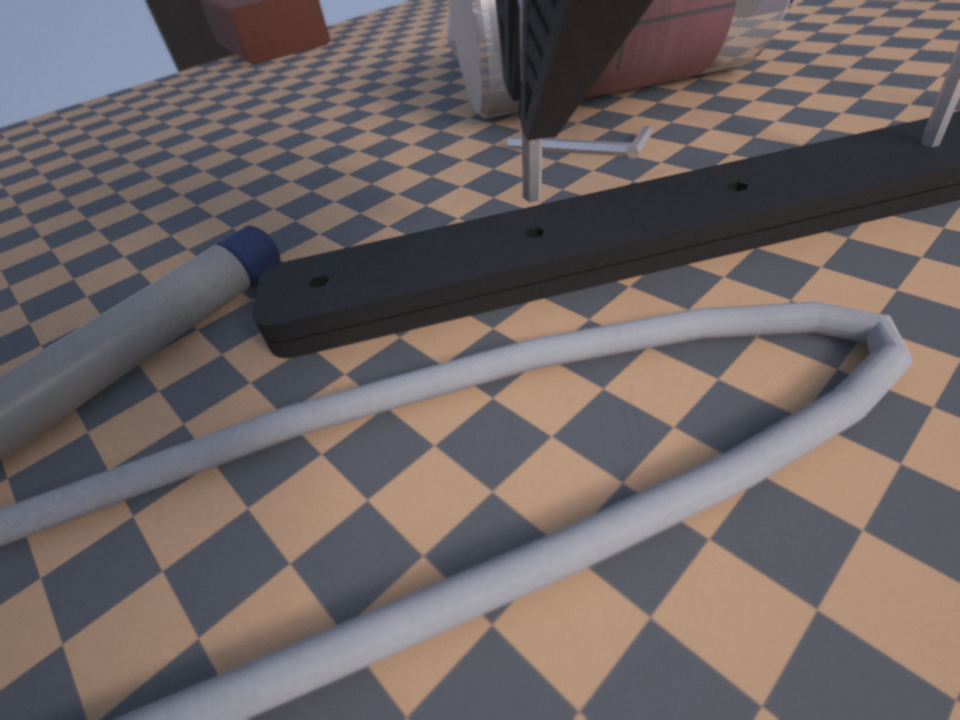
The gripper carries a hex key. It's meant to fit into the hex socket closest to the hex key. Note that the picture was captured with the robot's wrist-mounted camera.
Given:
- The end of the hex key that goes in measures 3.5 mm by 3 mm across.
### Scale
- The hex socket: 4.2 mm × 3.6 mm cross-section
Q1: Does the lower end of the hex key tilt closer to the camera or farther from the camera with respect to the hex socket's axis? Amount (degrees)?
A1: farther, 20 deg
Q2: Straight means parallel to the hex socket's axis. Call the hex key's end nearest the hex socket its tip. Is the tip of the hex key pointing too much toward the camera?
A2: No
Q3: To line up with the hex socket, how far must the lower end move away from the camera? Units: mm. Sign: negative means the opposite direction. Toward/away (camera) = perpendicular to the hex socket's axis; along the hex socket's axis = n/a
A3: +1
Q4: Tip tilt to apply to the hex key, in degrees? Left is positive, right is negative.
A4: -4°
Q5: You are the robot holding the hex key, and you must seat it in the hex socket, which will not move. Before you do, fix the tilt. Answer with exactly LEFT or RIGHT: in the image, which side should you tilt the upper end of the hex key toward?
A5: LEFT
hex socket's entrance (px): (534, 232)
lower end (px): (531, 196)
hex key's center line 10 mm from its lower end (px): (532, 154)
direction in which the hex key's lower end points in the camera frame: [0.06, 0.46, 0.88]
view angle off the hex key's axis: 43 deg
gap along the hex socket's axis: 8 mm
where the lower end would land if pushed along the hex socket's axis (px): (535, 234)
